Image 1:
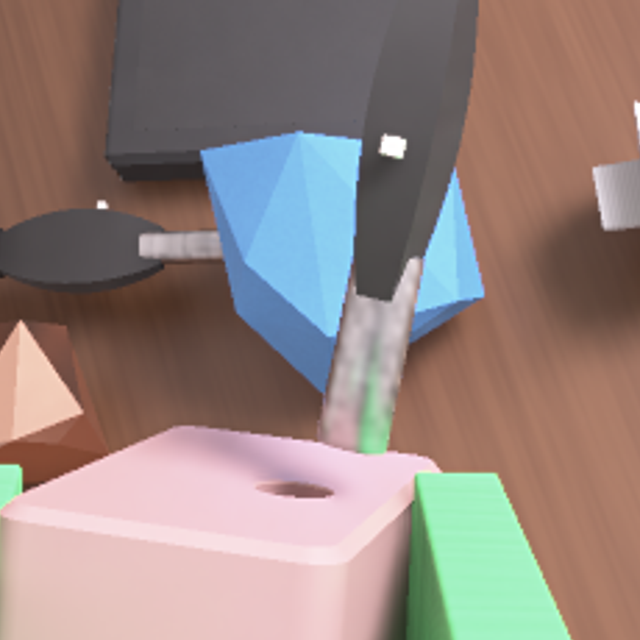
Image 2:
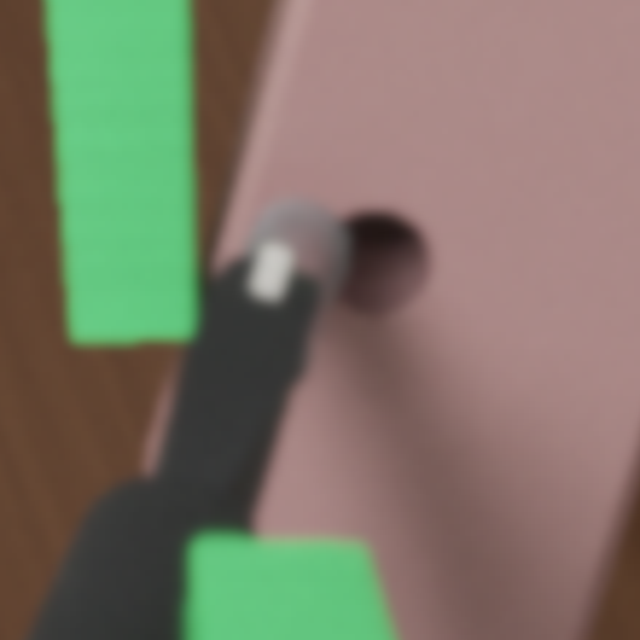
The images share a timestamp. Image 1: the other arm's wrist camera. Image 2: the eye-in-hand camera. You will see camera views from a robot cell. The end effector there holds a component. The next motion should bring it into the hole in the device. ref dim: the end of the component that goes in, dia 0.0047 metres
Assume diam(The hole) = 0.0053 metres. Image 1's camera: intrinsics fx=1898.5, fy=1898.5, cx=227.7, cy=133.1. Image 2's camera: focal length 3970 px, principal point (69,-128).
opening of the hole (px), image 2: (375,265)
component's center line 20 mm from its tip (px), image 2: (231,413)
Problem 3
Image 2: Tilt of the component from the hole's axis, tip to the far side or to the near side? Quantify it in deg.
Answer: 1° to the near side
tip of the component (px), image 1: (350,446)
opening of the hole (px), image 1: (293,489)
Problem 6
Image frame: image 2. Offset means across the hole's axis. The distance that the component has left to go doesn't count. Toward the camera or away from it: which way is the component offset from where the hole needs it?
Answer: Toward
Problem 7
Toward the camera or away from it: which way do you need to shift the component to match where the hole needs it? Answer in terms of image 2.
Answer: Away
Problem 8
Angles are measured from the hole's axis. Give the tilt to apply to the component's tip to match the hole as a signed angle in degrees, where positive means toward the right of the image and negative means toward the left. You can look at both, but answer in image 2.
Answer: -7°
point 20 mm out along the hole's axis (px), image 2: (371,430)
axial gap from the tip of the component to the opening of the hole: 4 mm
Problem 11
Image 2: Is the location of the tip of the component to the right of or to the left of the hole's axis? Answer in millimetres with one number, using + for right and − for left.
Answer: -4
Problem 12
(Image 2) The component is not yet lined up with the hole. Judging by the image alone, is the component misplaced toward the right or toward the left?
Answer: Toward the left
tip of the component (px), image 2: (300,245)
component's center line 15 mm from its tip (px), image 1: (395,224)
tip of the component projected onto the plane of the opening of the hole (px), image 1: (345,499)
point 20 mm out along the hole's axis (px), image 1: (319,192)
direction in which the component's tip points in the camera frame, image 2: [0.20, -0.25, 0.95]
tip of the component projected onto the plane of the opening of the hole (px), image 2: (302,219)
